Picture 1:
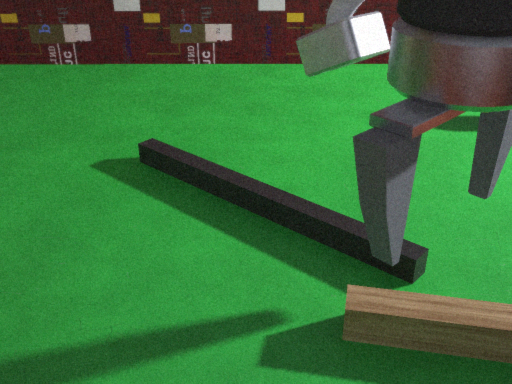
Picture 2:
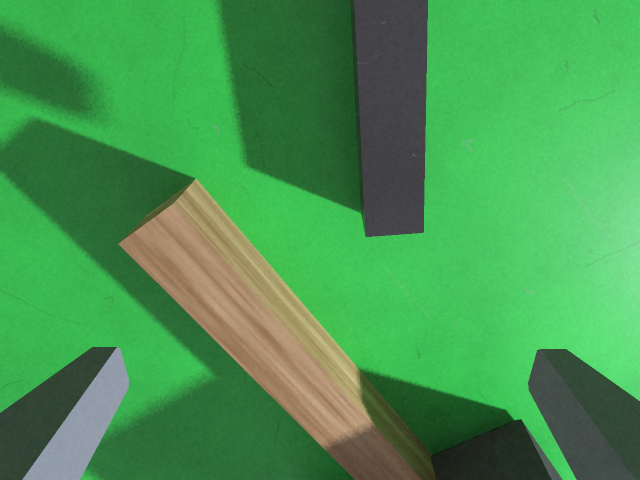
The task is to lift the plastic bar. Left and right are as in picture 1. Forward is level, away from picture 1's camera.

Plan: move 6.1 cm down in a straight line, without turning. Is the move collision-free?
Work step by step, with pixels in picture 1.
Path of the gripper's tip: (436, 224) to (422, 309)
Height above the table: 5.6 cm to -0.5 cm
After 3.4 cm, a finger hits the mallet at (388, 315).
Answer: No.
